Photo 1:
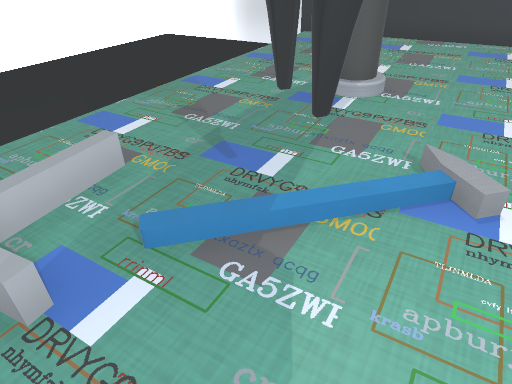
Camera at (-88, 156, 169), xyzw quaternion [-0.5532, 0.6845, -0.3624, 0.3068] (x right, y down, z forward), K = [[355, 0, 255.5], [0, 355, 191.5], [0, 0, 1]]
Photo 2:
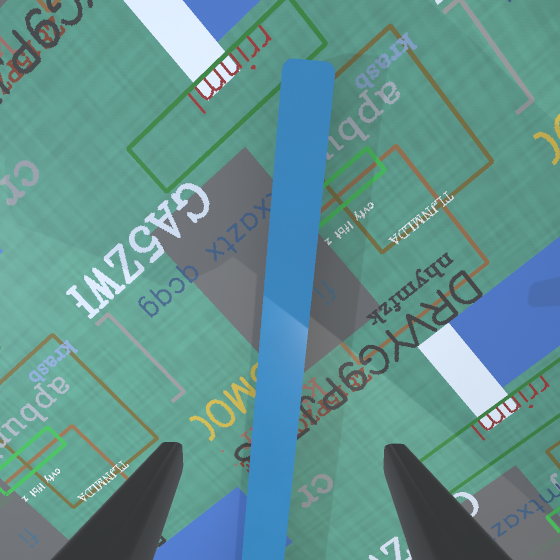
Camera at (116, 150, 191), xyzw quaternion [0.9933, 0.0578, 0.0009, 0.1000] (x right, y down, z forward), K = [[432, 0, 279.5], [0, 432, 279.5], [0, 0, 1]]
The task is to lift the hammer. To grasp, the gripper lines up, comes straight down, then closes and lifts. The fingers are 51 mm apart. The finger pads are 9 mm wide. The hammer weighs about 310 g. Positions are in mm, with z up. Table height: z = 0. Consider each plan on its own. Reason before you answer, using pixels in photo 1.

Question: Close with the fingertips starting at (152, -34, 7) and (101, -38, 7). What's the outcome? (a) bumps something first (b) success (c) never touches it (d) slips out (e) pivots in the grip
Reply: Open fingertips: (414, 172) and (455, 204)
Their height above the table: 7 mm
Way in: clear.
The fingers overlap it by 10 mm from their tips.
Width at the pads: 19 mm
Once gripped, the pads press on it head-on.
Weight: about 310 g
Center of mass: (437, 185), 2 mm horizontally from the middle of where it's gripped
The pads can hold that.
Answer: b

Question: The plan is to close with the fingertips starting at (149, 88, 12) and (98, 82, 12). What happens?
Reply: Open fingertips: (283, 186) and (309, 222)
Their height above the table: 12 mm
Way in: clear.
The fingers overlap it by 4 mm from their tips.
Width at the pads: 20 mm
Once gripped, the pads press on it about 5° from head-on.
Weight: about 310 g
Center of mass: (437, 185), 121 mm horizontally from the middle of where it's gripped
That's more twist than the pads can resist.
Answer: It swings in the fingers, since they grip too far from its center of mass.

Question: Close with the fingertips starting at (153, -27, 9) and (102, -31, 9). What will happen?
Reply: Open fingertips: (407, 170) and (448, 202)
Their height above the table: 9 mm
Way in: clear.
The fingers overlap it by 8 mm from their tips.
Width at the pads: 19 mm
Once gripped, the pads press on it head-on.
Weight: about 310 g
Center of mass: (437, 185), 7 mm horizontally from the middle of where it's gripped
The pads can hold that.
Answer: It's held firmly, and lifts cleanly.
